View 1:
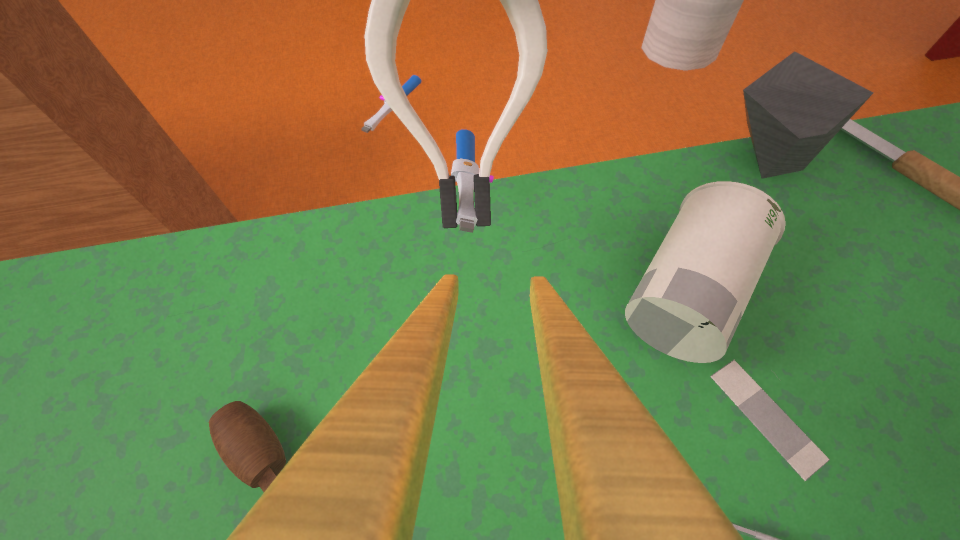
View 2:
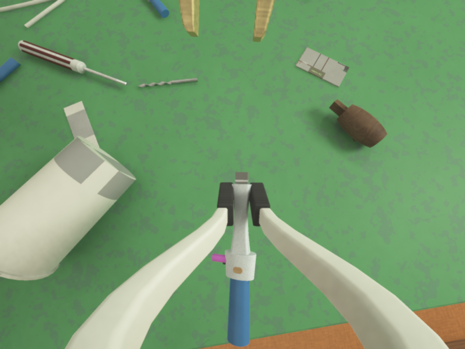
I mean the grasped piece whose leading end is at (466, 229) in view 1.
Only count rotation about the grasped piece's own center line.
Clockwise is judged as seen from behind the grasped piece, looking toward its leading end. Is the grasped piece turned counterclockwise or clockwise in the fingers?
counterclockwise
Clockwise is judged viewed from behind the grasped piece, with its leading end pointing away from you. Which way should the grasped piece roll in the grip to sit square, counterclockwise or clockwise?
clockwise
